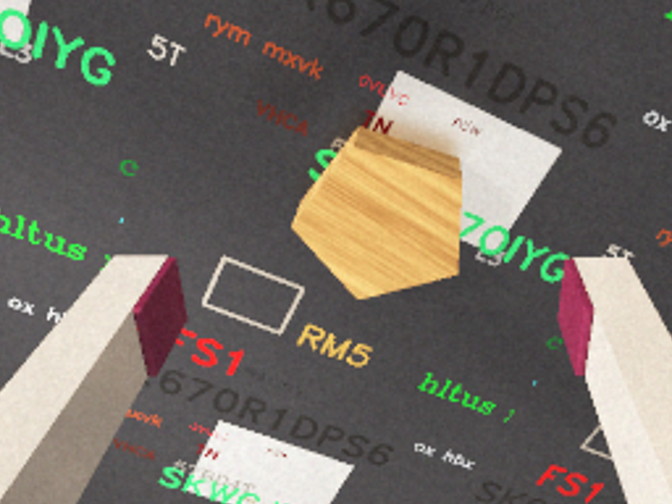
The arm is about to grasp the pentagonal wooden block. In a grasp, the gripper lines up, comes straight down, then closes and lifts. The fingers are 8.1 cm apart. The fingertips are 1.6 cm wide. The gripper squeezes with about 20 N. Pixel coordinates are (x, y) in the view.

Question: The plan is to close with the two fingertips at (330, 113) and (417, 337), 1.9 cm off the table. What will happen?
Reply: The fingers miss it, and close on air.
